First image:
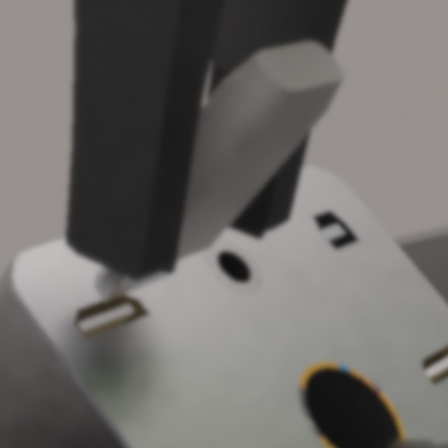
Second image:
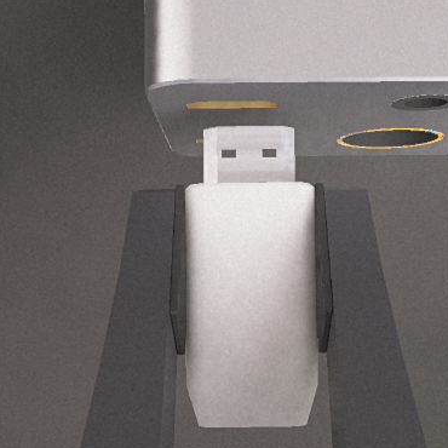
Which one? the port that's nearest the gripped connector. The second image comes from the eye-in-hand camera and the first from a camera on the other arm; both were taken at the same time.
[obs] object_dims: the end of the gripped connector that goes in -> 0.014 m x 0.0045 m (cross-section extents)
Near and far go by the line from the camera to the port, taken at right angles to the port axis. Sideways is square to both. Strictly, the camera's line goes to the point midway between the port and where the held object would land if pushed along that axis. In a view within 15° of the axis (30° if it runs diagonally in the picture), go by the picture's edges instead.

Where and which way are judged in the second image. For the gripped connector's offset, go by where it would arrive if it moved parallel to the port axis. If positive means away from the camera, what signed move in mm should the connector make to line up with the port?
+2.4 mm
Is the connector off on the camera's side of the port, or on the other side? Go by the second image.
the camera's side
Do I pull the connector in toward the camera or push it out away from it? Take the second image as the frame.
Push it out away from the camera, 2.4 mm.
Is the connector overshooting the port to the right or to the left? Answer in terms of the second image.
right
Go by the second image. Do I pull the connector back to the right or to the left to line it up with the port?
left
